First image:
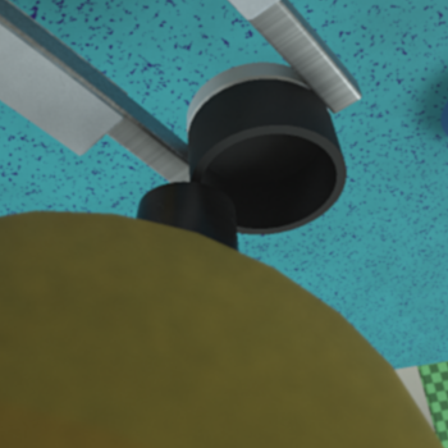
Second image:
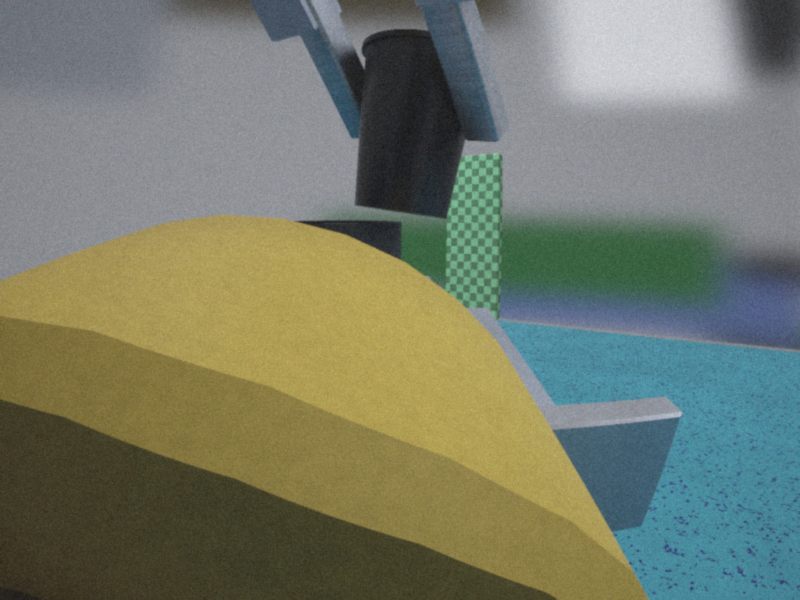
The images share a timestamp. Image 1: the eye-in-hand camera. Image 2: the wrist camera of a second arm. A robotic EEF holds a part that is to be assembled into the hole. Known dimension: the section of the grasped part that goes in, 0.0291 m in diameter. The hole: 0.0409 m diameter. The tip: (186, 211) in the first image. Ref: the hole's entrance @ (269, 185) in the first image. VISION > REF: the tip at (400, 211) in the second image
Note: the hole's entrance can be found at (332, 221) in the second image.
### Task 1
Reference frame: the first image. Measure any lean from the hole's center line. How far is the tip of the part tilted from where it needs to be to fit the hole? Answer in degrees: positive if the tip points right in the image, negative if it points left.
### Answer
+6°
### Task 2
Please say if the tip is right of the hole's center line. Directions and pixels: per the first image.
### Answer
no
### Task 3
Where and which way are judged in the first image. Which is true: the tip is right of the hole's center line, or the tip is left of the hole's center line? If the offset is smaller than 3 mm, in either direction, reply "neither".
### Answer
left
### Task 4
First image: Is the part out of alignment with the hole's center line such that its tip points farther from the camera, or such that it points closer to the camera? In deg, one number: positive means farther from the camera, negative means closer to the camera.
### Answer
-5
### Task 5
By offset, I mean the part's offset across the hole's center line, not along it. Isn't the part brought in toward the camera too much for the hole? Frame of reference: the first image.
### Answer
No
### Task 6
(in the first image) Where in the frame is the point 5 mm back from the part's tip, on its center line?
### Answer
(185, 225)
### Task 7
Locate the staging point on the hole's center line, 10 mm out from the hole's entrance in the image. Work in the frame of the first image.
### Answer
(273, 210)
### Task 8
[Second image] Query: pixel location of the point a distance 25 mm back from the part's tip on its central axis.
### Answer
(412, 134)
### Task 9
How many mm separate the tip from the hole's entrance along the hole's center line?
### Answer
3.4 mm
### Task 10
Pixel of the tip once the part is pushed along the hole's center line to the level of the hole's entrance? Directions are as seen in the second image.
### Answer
(400, 222)
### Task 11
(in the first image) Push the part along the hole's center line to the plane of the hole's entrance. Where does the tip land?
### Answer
(186, 203)
